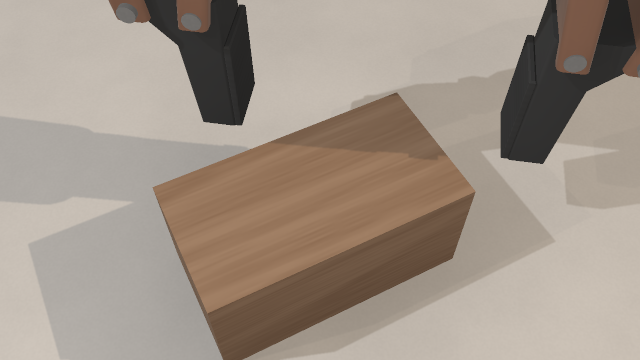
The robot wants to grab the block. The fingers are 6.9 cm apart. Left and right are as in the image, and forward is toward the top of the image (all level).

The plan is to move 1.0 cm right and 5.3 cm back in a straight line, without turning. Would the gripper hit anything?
Yes.
